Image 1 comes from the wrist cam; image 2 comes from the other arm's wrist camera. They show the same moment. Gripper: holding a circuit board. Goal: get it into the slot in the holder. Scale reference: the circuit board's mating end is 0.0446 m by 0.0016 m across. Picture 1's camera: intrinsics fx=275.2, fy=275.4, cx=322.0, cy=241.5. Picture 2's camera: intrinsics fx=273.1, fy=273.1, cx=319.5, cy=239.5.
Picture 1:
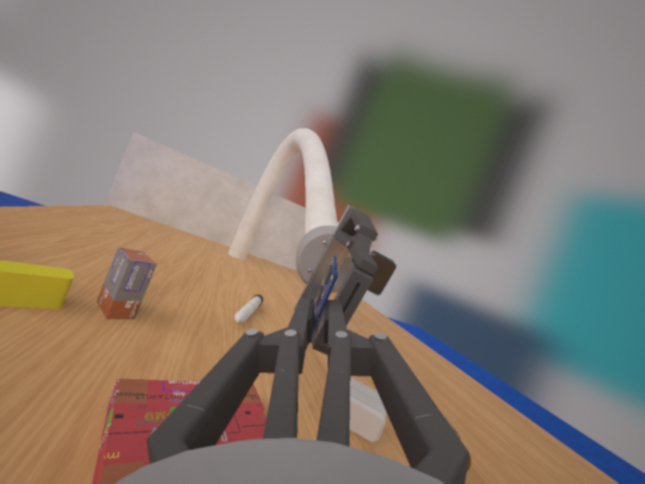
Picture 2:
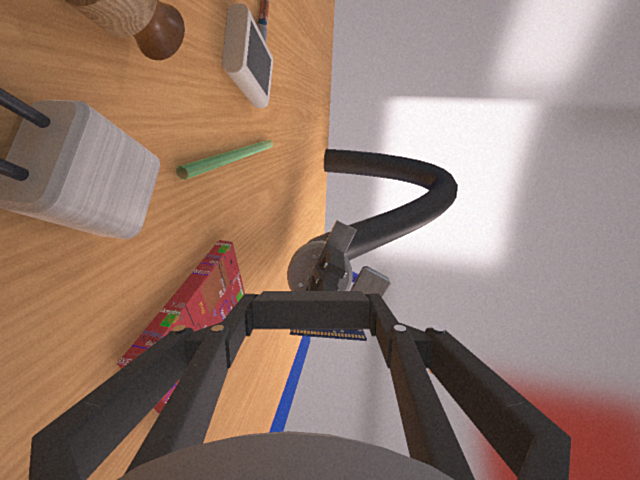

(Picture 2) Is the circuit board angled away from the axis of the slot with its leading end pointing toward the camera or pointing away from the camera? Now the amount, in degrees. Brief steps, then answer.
Leading end at (328, 337)
10 mm back along its center line: (327, 329)
If it were straight, that would be at (327, 331)
The difference has a component of 1.8 px toward the camera
At about 1.64 px/mm, that's 1.8 / 1.64 = 1.1 mm
Its back end leans asin(1.1 / 10) = 6° that way, so its leading end points away from the camera
Answer: away, 6°
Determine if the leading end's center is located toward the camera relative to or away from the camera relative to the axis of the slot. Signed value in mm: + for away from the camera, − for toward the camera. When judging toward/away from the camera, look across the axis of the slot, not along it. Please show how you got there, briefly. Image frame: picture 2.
Picture 2: leading end at (328, 337), slot at (312, 303)
Picture 1: leading end at (322, 286), slot at (342, 311)
Let g be the gap along the axis, d the offset away from picture 2's camera, and s the offset to the right in picture 2
s ≈ 9.0 mm
In picture 2 it looks -17.7 mm out along the axis: 0.23 g - 0.97 d + 0.12 s = -17.7
In picture 1 it looks -14.1 mm out along the axis: 0.37 g - 0.35 d - 0.86 s = -14.1
Solving: g = 1.5 mm, d = 19.7 mm
Answer: +19.7
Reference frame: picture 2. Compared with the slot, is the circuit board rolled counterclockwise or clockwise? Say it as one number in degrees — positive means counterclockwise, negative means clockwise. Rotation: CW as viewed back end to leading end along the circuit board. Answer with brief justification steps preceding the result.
Across its leading end, its midline runs from (290, 333) to (366, 340)
Matched to the slot, that would run from (290, 337) to (366, 336)
So it's rolled about 6° counterclockwise
Answer: +6
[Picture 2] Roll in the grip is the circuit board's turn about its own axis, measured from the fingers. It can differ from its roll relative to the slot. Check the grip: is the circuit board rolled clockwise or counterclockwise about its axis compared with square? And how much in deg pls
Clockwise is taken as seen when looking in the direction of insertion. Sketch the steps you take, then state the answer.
Across its leading end, its midline runs from (290, 333) to (366, 340)
Square in the fingers, that would run from (293, 321) to (362, 352)
So it's rolled about 21° clockwise
Answer: clockwise, 21°
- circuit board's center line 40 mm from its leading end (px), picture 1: (319, 314)
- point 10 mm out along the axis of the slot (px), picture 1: (341, 317)
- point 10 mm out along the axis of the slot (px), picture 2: (312, 299)
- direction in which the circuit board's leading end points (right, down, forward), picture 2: [0.03, 0.12, -0.99]
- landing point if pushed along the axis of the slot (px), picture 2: (328, 338)
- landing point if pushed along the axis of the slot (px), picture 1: (322, 285)
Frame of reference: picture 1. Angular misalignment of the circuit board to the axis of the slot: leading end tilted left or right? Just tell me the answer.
left
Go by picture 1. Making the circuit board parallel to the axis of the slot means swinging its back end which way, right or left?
left
